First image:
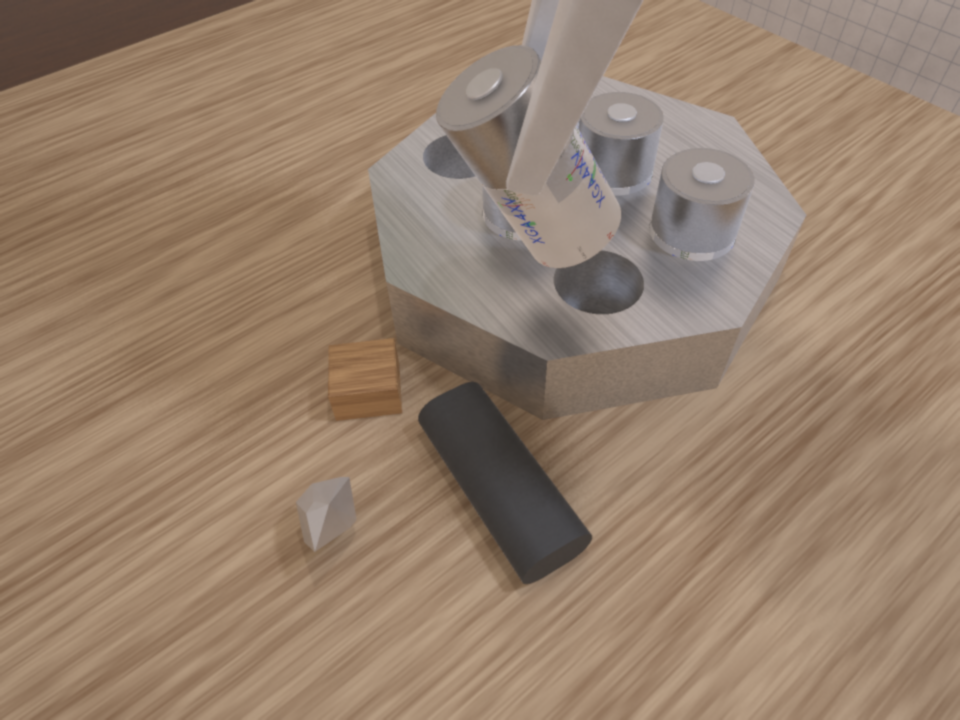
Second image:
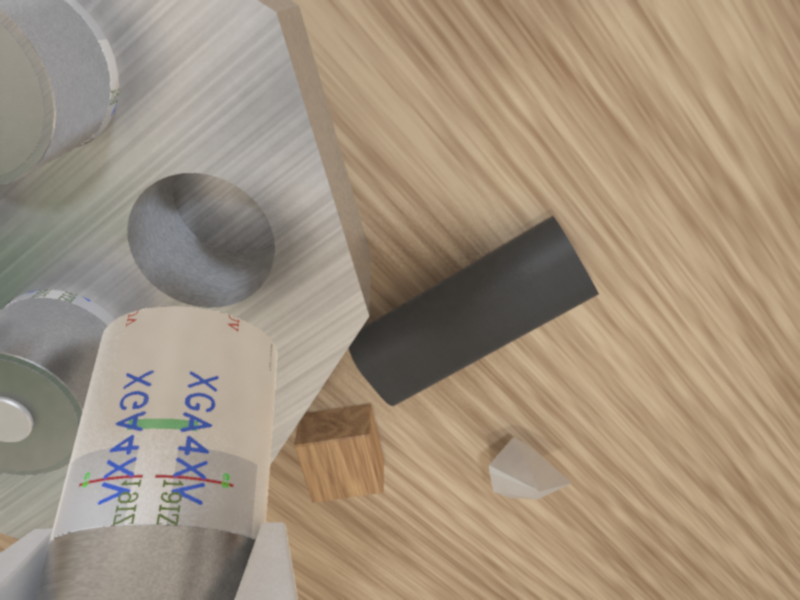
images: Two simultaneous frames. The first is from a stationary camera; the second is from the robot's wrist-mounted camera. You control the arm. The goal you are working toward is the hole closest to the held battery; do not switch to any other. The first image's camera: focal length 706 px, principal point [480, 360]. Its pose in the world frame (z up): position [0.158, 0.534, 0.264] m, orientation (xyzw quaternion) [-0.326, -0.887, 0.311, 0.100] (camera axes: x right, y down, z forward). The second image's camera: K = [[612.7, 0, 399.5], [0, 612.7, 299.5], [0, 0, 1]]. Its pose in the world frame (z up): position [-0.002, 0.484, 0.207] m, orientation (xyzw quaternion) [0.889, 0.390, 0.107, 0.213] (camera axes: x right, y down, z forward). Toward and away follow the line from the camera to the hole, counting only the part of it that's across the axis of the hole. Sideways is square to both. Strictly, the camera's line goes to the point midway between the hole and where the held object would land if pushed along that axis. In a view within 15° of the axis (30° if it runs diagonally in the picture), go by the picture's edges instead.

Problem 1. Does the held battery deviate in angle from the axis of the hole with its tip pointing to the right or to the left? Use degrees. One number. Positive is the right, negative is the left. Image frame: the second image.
-17
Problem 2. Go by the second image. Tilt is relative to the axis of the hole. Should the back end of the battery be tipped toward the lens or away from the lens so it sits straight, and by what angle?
Toward the lens, 23°
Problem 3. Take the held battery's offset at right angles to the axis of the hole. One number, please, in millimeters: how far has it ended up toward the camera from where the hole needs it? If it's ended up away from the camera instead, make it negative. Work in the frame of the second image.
-7 mm
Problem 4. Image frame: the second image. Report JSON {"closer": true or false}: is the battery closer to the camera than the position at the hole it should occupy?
{"closer": false}
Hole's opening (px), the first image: [598, 281]
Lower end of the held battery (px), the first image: [575, 229]
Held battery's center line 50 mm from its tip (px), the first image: [503, 116]
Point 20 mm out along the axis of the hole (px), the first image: [604, 240]
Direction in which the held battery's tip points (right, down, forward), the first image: [0.50, 0.53, 0.68]
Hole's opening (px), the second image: [201, 243]
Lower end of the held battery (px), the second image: [192, 350]
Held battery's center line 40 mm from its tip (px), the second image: [158, 567]
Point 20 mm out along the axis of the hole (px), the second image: [175, 281]
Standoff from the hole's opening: 28 mm
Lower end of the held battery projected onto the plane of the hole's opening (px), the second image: [225, 286]
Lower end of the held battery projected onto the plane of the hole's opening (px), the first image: [568, 288]
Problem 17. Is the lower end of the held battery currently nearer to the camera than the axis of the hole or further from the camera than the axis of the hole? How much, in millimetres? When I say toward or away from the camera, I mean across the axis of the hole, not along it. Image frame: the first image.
Nearer, 5 mm
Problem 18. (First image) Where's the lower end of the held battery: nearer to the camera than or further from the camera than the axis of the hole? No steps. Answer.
Nearer
